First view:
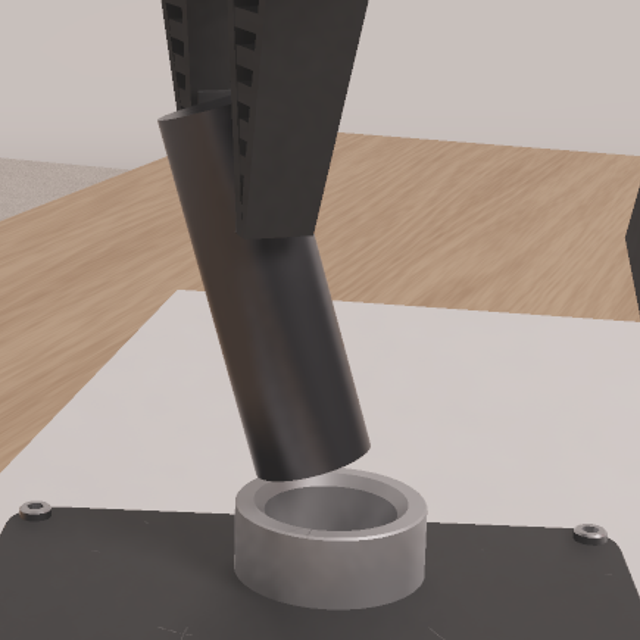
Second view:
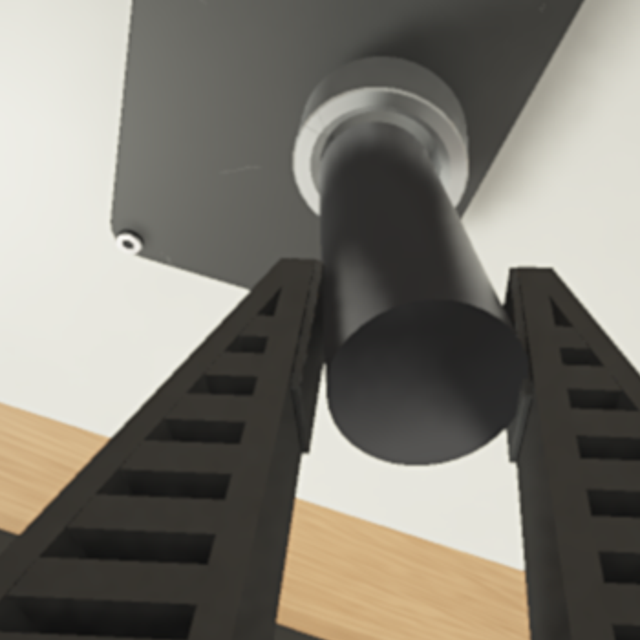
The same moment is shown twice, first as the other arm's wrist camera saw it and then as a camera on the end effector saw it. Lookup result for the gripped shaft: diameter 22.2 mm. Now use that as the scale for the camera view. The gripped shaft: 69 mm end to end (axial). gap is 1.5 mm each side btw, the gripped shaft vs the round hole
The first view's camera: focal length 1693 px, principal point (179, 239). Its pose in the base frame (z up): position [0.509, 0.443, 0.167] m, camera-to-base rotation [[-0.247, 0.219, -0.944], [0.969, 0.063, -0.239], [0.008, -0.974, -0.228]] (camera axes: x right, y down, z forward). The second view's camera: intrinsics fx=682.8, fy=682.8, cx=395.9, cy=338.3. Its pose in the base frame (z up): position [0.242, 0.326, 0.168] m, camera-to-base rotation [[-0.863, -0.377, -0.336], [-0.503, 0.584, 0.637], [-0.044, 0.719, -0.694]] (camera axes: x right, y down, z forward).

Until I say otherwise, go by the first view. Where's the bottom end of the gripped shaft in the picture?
(313, 458)

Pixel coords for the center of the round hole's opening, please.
(330, 500)

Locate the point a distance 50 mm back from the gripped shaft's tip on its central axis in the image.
(243, 203)

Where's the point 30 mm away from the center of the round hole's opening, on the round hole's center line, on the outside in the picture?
(335, 348)

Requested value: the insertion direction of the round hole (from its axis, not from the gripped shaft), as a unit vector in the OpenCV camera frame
[-0.01, 0.97, 0.23]

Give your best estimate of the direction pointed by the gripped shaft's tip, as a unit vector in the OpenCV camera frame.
[0.27, 0.95, 0.14]

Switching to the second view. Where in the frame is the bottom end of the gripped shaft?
(376, 179)

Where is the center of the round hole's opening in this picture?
(380, 172)

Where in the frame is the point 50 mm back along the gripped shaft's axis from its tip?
(407, 305)

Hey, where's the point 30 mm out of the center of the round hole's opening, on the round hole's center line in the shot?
(370, 266)

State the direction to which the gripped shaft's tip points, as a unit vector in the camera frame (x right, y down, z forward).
[-0.11, -0.53, 0.84]

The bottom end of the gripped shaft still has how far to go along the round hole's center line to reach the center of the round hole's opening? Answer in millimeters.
9 mm

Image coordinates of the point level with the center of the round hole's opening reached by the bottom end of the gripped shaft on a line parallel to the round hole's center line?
(378, 155)

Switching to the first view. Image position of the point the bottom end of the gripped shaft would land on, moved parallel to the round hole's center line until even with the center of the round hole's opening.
(311, 503)

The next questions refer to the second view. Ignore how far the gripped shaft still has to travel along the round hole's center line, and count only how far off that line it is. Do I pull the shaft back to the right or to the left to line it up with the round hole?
right

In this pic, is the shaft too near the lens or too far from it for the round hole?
Too near

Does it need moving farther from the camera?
Yes.

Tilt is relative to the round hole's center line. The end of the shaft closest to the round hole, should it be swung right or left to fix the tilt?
It should be swung right.

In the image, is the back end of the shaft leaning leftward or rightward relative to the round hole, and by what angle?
Rightward, 7°

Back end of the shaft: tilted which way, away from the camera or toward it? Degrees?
Toward the camera, 15°

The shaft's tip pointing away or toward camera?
away
